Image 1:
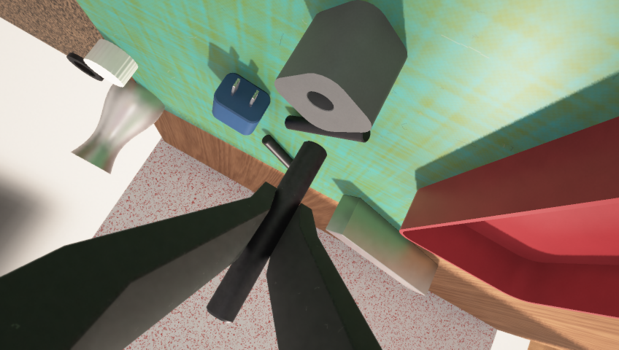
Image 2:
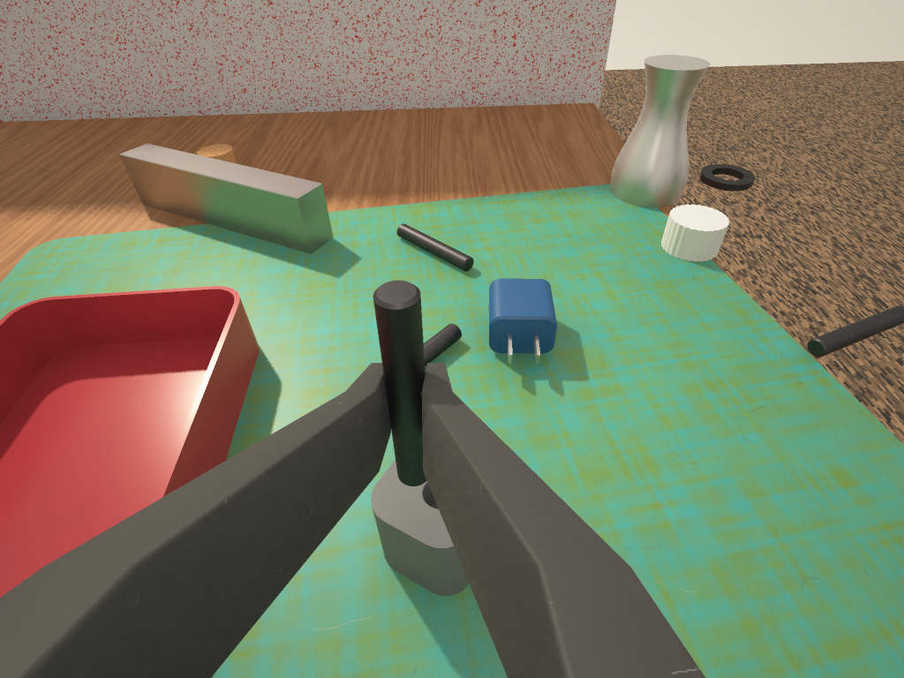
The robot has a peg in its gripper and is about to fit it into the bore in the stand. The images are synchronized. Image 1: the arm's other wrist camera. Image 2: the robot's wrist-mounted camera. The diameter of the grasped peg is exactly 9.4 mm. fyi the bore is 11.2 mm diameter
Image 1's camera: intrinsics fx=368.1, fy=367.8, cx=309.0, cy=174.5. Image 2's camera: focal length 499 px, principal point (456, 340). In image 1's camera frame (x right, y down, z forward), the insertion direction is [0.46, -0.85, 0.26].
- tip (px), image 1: (316, 147)
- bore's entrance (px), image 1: (319, 101)
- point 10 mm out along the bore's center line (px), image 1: (307, 123)
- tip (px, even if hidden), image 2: (414, 473)
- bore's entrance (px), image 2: (440, 492)
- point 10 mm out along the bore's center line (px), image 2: (439, 473)
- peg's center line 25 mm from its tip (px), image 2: (408, 415)
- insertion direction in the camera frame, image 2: [0.02, 0.75, 0.66]
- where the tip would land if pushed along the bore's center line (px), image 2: (418, 506)
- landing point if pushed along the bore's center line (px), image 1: (338, 106)

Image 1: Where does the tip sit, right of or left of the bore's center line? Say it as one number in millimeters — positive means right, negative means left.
7

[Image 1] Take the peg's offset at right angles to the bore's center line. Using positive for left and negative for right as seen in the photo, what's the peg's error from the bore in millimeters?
-7 mm

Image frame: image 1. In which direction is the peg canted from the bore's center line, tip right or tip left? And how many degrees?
1.1 degrees right

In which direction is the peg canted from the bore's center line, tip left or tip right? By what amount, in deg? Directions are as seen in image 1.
1.1 degrees right

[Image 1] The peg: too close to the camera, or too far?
Too close

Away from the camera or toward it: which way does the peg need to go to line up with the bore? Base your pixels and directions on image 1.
away

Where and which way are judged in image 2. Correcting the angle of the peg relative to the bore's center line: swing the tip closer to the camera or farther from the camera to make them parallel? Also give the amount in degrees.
0.3 degrees closer
